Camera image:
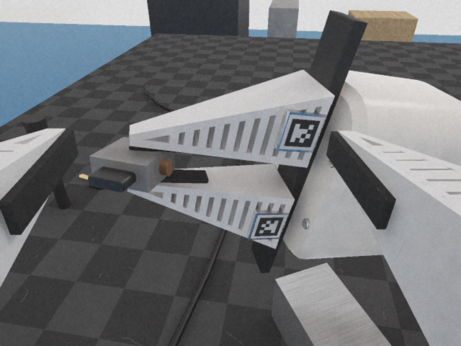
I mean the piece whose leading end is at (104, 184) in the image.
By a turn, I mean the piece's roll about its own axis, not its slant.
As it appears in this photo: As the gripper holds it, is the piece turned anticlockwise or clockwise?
anticlockwise
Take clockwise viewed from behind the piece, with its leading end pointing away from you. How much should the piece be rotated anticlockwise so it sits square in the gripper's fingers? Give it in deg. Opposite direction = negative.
11
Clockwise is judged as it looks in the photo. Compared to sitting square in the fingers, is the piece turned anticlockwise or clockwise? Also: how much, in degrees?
anticlockwise, 11 degrees
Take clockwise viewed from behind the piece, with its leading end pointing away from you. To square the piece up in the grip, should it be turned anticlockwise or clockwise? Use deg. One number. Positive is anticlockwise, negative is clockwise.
11
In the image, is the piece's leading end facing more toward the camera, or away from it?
toward
